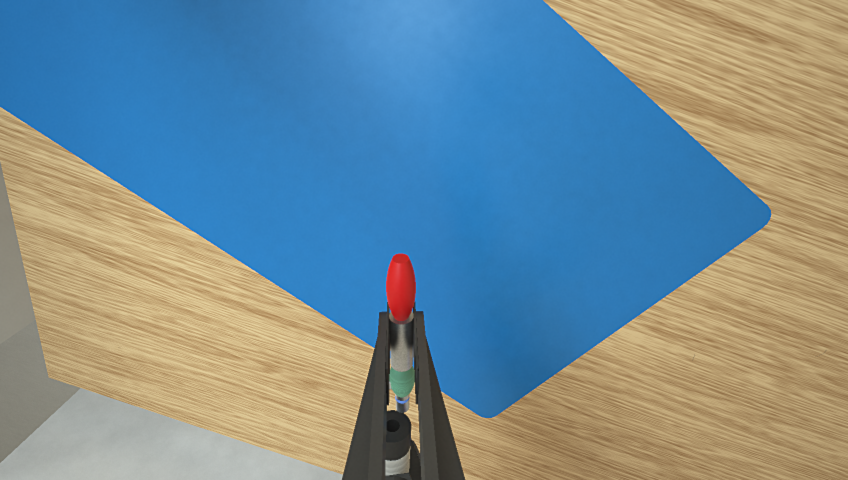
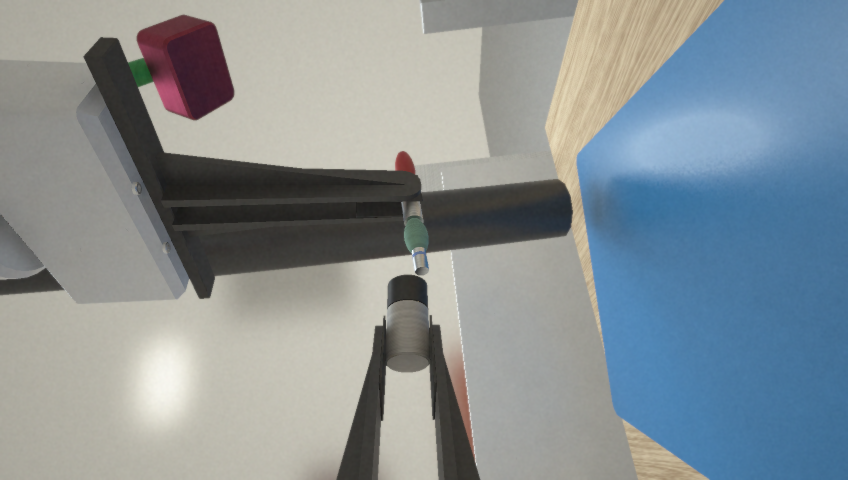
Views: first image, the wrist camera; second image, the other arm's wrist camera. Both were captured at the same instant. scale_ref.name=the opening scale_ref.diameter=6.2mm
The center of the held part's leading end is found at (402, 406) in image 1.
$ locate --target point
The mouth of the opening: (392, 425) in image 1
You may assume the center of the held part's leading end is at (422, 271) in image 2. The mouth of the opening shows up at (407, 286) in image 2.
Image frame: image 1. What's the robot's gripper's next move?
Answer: Tilt the held part's back end 6.0° further from the camera, pivoting on its tip. Shift the held part 4.1 mm to the left and 5.7 mm nearer to the camera. Then push it straight in.

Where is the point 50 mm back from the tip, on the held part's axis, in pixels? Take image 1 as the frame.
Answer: (401, 321)

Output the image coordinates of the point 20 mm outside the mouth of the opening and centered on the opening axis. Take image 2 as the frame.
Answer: (407, 248)

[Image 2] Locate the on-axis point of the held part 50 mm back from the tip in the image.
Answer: (408, 190)

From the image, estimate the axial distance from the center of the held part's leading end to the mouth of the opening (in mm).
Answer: 4.7 mm

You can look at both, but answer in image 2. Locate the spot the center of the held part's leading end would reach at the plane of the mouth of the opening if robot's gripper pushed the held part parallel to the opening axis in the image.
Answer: (422, 280)

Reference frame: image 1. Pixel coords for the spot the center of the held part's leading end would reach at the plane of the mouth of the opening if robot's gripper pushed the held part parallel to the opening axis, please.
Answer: (402, 414)

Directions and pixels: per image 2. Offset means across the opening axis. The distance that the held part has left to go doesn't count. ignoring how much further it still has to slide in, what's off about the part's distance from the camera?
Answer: it's too close

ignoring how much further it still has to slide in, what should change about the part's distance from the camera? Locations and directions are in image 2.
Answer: make it farther
